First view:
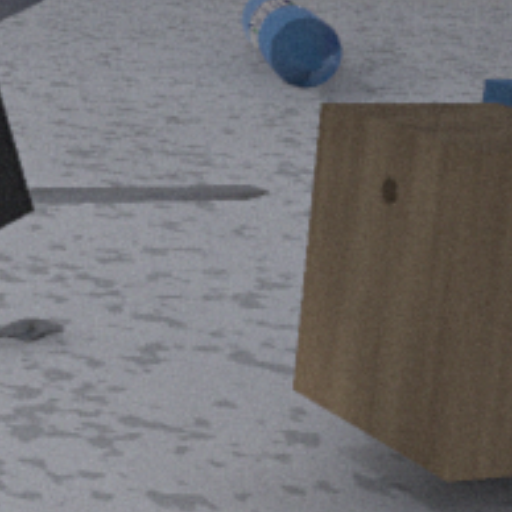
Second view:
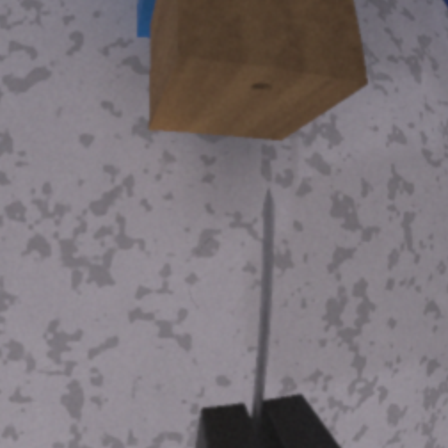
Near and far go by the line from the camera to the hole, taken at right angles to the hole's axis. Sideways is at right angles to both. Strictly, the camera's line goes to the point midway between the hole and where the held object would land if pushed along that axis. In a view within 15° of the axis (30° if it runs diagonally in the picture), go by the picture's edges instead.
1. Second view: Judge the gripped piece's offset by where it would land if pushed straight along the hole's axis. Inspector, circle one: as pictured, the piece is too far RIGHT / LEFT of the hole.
Right
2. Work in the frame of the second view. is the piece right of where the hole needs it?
yes
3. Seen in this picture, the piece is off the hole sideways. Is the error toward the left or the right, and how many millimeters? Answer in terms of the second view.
Toward the right, 0.7 mm
